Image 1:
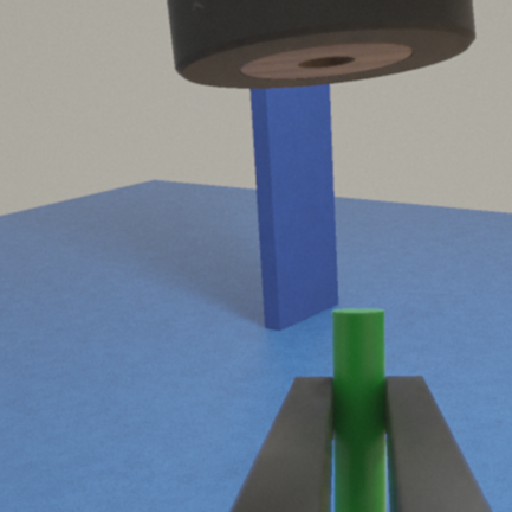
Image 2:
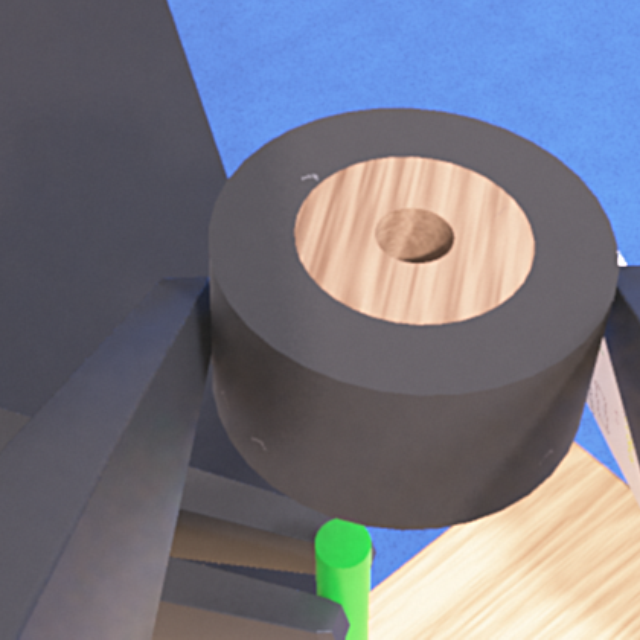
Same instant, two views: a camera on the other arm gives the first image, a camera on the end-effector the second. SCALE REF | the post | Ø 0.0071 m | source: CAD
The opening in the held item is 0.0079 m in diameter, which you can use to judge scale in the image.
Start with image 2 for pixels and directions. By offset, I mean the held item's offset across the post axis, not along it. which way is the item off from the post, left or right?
right
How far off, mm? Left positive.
-6.0 mm
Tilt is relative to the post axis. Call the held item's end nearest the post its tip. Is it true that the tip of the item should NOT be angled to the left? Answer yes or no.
yes
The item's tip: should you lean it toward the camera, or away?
away
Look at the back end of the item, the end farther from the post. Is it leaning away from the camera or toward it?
Away
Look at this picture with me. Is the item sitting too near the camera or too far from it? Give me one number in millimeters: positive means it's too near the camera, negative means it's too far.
-2.3 mm
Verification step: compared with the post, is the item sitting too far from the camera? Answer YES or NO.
YES
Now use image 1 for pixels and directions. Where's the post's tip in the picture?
(358, 310)
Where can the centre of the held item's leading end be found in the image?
(326, 62)
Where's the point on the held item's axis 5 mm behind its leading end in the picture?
(322, 24)
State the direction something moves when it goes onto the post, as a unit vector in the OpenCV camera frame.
[0.01, 0.99, 0.11]
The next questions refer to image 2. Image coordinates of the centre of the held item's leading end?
(398, 376)
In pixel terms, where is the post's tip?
(343, 543)
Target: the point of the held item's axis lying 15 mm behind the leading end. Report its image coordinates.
(409, 281)
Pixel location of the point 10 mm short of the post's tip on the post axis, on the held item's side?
(343, 502)
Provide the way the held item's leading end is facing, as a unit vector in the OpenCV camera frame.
[-0.06, 0.74, 0.67]
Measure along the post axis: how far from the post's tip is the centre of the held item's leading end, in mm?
33.0 mm
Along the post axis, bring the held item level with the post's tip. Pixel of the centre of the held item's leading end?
(391, 527)
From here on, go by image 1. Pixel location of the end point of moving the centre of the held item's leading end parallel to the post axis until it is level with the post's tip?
(329, 307)
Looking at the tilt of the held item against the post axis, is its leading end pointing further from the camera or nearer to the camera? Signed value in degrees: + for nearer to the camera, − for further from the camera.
+1
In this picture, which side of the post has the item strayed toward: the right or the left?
It has strayed toward the left.
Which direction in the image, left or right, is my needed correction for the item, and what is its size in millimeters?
Right, 3.9 mm
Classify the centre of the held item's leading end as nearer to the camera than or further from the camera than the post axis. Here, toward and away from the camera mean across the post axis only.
further
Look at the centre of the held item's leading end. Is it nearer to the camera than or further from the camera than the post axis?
further
